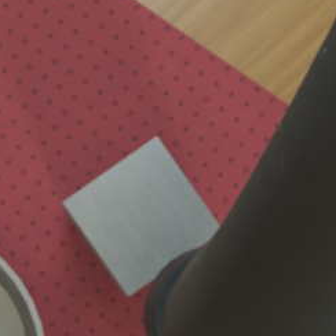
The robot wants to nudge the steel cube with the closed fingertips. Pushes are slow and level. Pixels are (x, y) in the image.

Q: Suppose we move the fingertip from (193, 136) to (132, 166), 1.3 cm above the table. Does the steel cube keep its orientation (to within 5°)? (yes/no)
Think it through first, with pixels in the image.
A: In the image, it goes mostly left.
The center of mass is at (139, 219).
The push's line passes above the center of mass.
Pushing left, above the center of mass, turns it counterclockwise.
Answer: no
